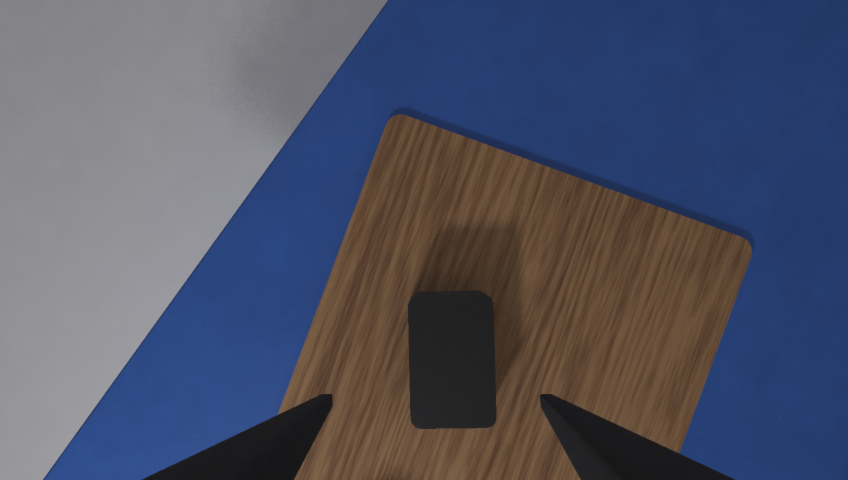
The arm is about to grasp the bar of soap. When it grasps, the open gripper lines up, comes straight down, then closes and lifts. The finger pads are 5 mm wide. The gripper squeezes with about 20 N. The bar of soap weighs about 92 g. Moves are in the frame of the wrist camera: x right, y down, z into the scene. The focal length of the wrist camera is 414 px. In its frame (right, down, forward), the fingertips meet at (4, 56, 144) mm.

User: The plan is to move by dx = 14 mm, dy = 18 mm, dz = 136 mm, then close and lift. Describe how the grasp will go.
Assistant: It's held firmly, and lifts cleanly.

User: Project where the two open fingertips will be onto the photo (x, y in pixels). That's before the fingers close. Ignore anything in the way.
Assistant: (397, 349) and (503, 349)

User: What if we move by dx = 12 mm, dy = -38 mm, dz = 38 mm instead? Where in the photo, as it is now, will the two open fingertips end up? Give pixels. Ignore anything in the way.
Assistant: (379, 280) and (544, 279)

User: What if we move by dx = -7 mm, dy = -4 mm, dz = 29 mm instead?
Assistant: (330, 363) and (502, 362)
